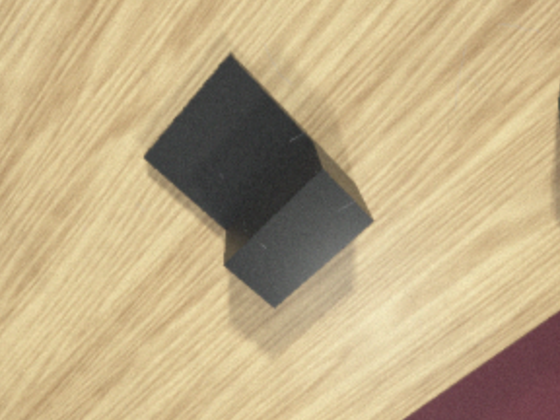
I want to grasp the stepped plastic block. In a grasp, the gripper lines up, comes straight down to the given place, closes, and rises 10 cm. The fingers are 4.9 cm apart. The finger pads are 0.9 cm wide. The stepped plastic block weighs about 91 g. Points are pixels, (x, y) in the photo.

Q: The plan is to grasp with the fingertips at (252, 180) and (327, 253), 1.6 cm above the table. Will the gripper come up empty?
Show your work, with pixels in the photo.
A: Way in: clear.
The fingers overlap it by 2.9 cm from their tips.
Width at the pads: 2.9 cm
Once gripped, the pads press on it head-on.
Weight: about 91 g
Center of mass: (277, 204), 1.0 cm horizontally from the middle of where it's gripped
The pads can hold that.
Answer: No.
